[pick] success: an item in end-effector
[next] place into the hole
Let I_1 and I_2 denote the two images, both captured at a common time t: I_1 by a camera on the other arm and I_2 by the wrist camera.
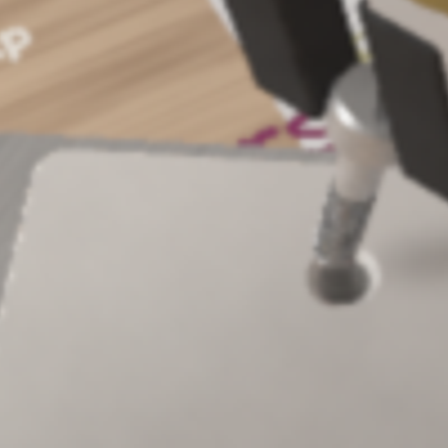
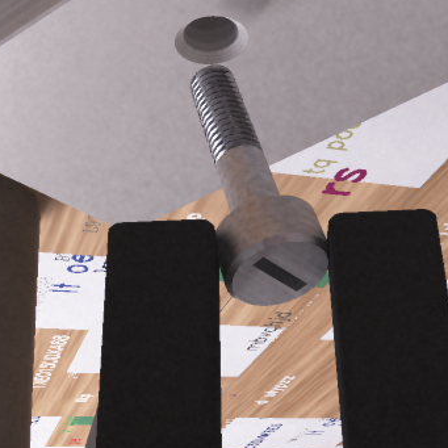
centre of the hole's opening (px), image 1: (343, 276)
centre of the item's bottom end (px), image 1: (335, 249)
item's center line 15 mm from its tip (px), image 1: (356, 181)
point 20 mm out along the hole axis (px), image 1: (330, 192)
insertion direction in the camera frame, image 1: [0.00, 0.47, 0.88]
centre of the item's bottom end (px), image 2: (211, 81)
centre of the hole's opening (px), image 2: (211, 41)
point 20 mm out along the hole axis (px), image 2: (224, 169)
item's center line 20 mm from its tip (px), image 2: (252, 195)
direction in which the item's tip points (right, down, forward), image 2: [-0.25, -0.65, 0.72]
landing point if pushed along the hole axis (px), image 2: (207, 42)
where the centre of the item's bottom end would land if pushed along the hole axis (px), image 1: (339, 275)
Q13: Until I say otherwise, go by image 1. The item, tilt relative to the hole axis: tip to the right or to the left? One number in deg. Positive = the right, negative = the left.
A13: -15
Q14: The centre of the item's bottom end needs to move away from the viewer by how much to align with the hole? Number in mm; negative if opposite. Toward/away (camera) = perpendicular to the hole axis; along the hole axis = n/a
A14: 0
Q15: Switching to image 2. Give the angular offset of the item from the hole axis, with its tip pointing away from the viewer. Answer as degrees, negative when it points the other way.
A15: 11
